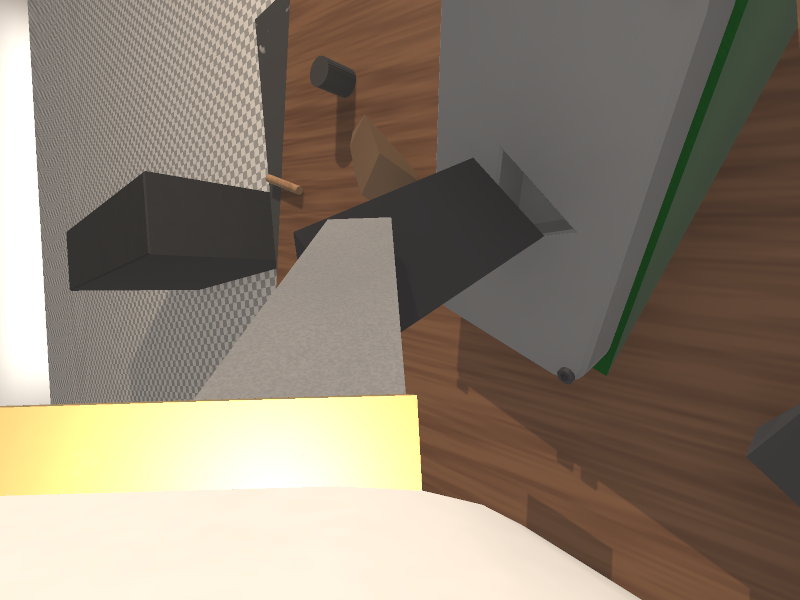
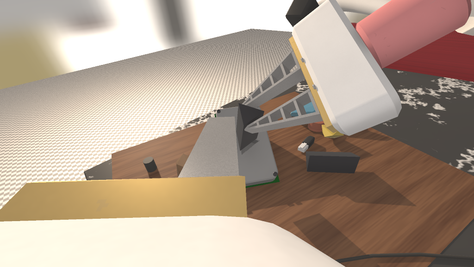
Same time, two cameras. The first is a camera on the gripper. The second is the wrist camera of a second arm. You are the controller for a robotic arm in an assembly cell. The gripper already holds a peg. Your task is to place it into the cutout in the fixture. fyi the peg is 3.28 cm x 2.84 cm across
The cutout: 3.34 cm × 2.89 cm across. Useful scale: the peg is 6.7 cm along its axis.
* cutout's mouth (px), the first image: (518, 208)
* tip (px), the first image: (491, 215)
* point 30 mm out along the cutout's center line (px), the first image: (457, 242)
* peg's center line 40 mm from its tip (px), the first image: (405, 263)
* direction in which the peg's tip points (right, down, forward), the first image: [0.70, -0.43, 0.58]
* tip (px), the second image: (244, 140)
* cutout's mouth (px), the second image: (246, 142)
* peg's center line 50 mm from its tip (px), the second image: (247, 121)
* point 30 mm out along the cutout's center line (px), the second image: (247, 133)
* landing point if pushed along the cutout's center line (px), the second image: (244, 142)
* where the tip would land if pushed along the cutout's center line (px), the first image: (510, 205)
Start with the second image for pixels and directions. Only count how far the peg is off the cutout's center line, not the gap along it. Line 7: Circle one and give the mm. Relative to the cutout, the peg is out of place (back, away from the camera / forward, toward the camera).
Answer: Forward, toward the camera, 0.9 mm
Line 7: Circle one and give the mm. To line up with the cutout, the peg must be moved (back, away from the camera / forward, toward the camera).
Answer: Back, away from the camera, 0.9 mm
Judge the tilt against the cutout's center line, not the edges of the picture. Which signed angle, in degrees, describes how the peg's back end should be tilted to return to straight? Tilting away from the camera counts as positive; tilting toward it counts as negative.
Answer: -3°
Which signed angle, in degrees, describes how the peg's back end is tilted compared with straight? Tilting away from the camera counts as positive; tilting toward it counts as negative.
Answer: +3°
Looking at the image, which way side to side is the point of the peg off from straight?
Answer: Left
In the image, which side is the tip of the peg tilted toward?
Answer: Left
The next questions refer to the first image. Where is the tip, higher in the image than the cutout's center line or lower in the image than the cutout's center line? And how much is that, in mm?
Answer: higher, 2.3 mm
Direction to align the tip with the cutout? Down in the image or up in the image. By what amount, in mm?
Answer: down, 2.3 mm
